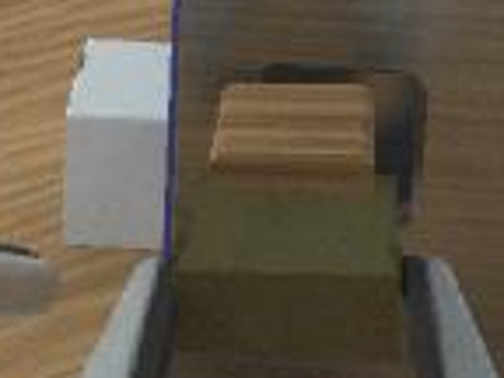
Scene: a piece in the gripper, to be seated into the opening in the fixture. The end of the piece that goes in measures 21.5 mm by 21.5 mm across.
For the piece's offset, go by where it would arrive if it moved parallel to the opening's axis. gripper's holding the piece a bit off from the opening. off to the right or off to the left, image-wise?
to the left

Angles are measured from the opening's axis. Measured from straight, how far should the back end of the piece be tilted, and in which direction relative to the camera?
2°, toward the camera

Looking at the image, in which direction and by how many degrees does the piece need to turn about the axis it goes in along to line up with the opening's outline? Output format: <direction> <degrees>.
clockwise 5

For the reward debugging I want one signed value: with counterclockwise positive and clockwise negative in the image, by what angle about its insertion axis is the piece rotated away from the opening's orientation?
5°

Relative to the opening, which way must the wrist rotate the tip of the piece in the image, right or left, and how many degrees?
Left, 2 degrees

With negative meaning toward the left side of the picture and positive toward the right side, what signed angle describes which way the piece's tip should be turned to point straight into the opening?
-2°
